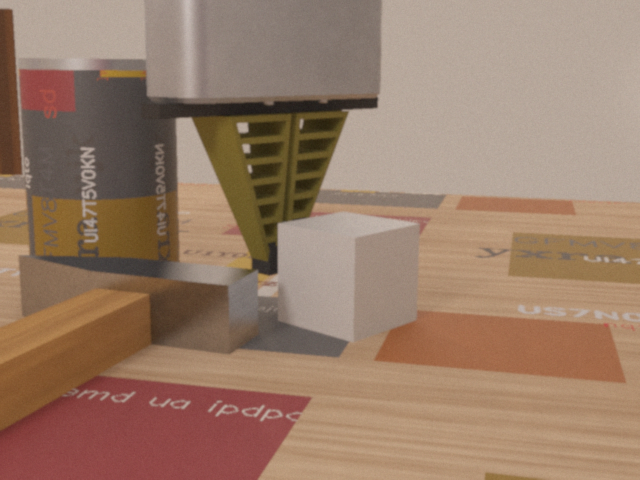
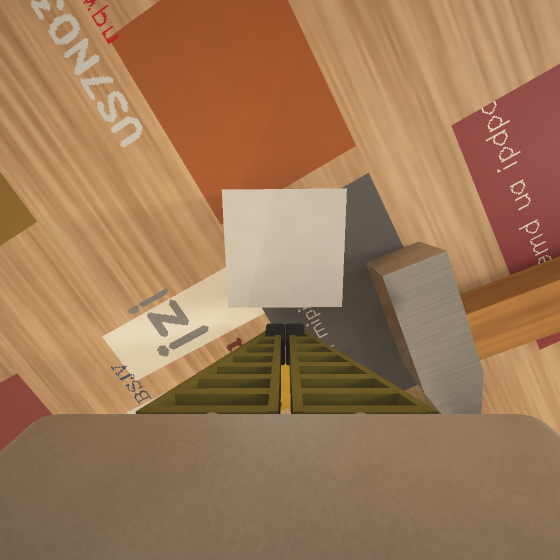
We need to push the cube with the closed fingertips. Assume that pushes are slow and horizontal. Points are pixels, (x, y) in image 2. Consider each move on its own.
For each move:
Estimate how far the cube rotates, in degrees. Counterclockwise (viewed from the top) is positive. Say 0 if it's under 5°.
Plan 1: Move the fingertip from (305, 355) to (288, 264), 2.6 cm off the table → 0
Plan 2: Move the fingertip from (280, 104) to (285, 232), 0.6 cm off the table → 0
